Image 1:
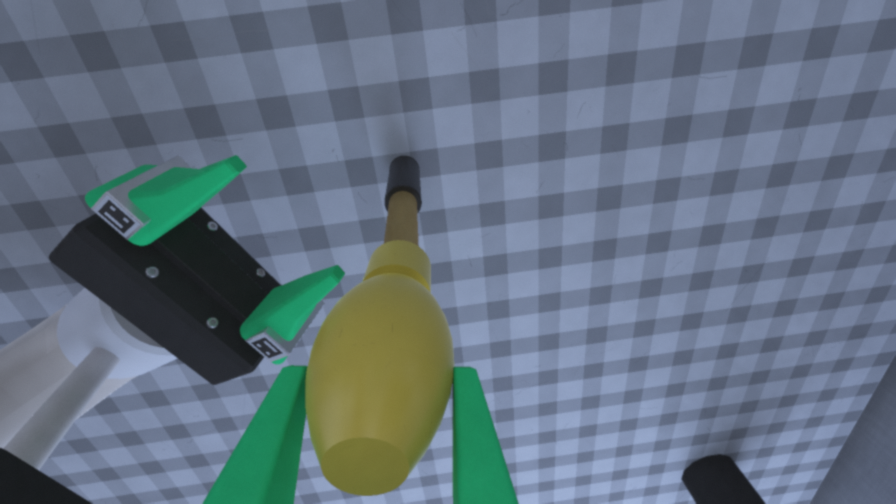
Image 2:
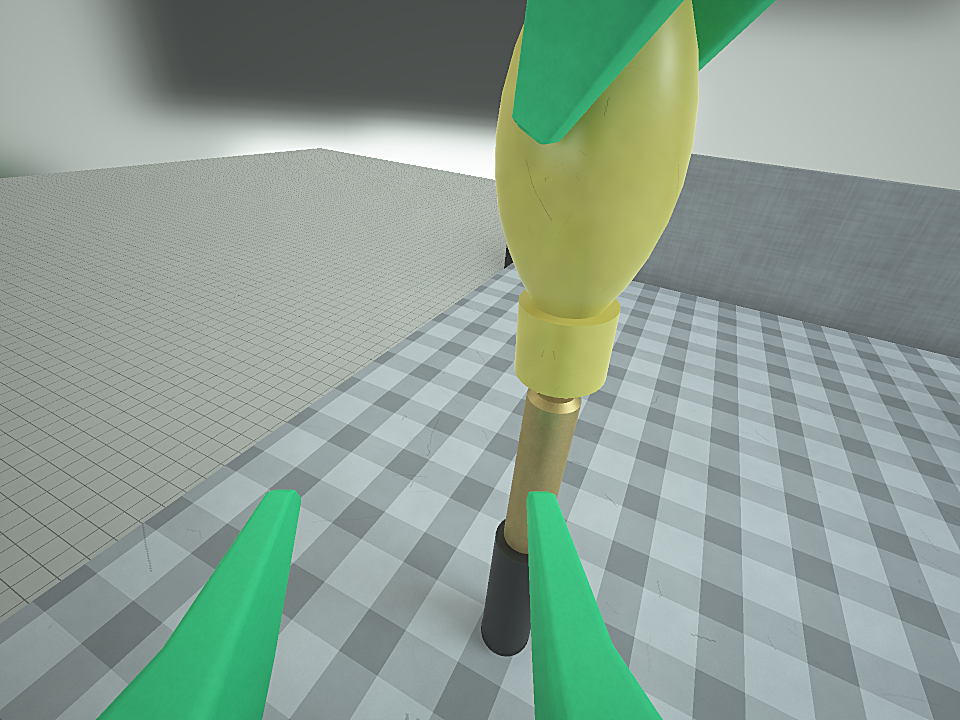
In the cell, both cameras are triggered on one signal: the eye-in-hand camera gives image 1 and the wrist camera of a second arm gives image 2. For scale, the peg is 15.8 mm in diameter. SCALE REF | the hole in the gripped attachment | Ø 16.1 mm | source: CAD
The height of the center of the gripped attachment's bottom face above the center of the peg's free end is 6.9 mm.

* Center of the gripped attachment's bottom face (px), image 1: [400, 268]
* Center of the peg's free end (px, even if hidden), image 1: [400, 260]
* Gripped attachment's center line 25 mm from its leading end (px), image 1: [394, 302]
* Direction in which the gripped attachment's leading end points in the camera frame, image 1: [-0.03, -0.43, 0.90]
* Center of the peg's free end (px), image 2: [555, 390]
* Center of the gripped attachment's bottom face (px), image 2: [559, 370]
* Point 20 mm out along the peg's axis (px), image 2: [568, 328]
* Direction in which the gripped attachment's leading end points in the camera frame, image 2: [-0.02, 0.83, 0.56]
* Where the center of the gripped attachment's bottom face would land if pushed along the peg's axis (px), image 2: [555, 390]
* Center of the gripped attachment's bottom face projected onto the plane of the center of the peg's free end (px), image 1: [400, 260]

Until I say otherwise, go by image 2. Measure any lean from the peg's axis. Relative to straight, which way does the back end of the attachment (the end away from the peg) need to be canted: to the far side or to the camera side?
Far side

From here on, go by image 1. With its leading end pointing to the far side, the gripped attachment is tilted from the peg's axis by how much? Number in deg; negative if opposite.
2

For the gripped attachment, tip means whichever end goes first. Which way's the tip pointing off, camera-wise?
Away from the camera.
